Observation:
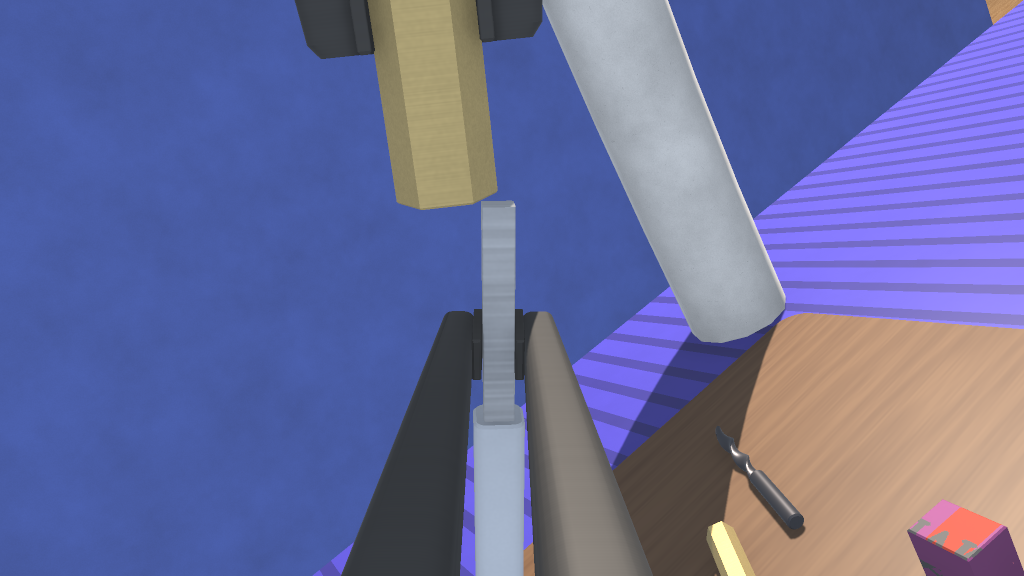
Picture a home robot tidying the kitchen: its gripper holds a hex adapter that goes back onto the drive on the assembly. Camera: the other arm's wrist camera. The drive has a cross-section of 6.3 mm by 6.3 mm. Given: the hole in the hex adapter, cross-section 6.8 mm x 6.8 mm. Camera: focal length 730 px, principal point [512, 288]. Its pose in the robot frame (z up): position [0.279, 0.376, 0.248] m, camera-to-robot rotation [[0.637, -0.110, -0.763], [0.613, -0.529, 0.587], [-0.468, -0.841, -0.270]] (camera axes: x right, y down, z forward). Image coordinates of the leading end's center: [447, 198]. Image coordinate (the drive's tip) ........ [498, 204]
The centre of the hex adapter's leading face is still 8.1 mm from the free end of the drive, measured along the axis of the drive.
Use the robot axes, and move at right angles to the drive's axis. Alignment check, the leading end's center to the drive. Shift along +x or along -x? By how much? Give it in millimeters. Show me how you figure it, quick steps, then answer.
Move right ≈ 8.1 mm, along [0.60, 0.65, -0.47]
Move farther from the camera ≈ 36.9 mm, along [-0.72, 0.69, 0.02]
x: 8.1 × 0.6 + 36.9 × -0.72 = -21.7 mm
Final answer: -x, 21.7 mm

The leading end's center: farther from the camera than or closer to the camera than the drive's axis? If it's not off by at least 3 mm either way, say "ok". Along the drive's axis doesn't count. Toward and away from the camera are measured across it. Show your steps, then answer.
Leading end at [447, 198], drive at [498, 204]
Gap along the axis ≈ 8.1 mm
Pushed straight on, it lands at [449, 254]
Its miss has a component of 49.4 px closer to the camera
Scale that way ≈ 1.34 px/mm
Offset = 49.4 / 1.34 = 36.9 mm
Final answer: closer

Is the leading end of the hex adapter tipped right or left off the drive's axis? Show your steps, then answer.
Leading end at [447, 198]
20 mm back along its center line: [428, 47]
If it were straight, that would be at [444, 46]
The difference has a component of 15.9 px left
At about 7.7 px/mm, that's 15.9 / 7.7 = 2.1 mm
Its tail end leans asin(2.1 / 20) = 6° that way, so its leading end points right
Final answer: right

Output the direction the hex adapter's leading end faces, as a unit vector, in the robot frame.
[-0.29, -0.25, -0.93]

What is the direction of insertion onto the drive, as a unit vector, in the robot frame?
[-0.34, -0.33, -0.88]

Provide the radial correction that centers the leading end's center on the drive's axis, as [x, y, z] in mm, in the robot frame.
[-21.8, 30.7, -3.0]

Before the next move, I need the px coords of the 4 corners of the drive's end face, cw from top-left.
[480, 201], [513, 200], [515, 207], [481, 207]

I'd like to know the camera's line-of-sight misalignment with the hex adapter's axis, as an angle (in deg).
79°

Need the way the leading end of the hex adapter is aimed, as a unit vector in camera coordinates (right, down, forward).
[0.10, 0.94, 0.32]

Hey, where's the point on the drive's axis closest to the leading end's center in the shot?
[497, 161]
